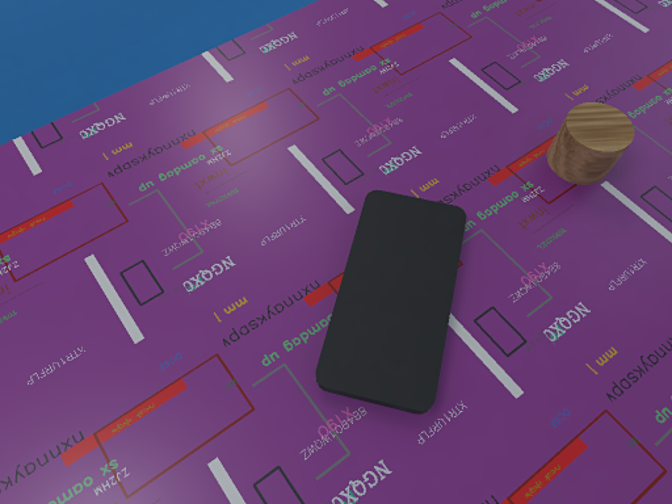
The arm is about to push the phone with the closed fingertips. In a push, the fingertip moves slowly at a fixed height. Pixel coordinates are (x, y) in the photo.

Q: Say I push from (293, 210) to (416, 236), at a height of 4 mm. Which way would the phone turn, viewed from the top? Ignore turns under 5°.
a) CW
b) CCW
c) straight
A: a
